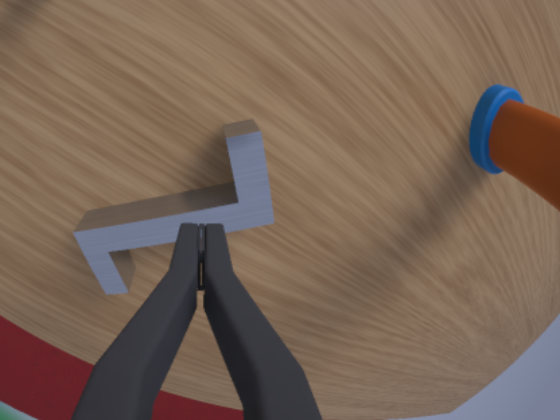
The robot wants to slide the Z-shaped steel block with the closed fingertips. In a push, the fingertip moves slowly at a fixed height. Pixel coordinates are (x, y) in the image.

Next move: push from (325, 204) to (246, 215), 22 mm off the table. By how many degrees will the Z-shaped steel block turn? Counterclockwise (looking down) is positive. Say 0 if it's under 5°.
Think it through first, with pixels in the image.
In the image, it goes mostly left.
The center of mass is at (170, 217). Projected to the push's height, it's at (169, 221).
The push's line passes through the center of mass.
Pushing left, through the center of mass, slides it with almost no turn.
Answer: 0
